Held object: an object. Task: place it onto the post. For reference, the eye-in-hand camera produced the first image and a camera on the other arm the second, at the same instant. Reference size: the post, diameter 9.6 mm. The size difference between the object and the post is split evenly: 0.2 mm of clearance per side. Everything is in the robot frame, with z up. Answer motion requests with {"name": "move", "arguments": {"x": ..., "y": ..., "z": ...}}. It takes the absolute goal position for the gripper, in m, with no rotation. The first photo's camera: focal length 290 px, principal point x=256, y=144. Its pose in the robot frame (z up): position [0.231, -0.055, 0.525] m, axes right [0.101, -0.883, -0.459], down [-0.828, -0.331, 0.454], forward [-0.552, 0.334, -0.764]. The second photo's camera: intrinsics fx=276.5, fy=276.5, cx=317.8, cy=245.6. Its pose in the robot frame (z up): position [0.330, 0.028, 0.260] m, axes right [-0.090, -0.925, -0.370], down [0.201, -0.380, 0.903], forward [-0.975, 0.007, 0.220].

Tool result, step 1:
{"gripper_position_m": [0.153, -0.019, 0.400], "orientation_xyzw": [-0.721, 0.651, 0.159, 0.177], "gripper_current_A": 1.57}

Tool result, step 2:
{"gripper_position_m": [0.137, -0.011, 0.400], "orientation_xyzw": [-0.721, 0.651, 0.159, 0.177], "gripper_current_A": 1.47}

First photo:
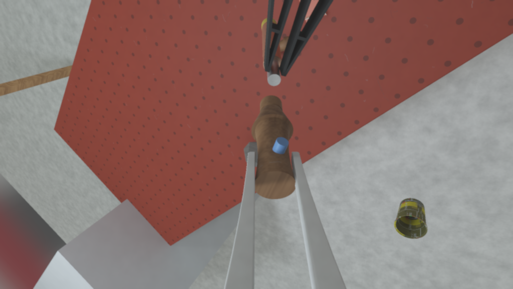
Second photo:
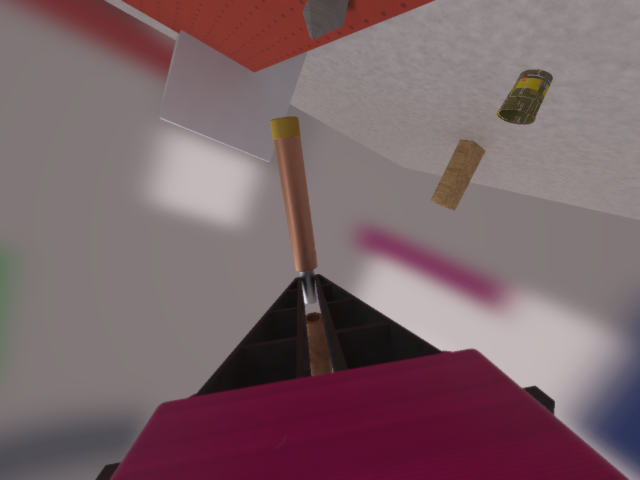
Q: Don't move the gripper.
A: {"name": "move", "arguments": {"x": 0.137, "y": -0.011, "z": 0.400}}
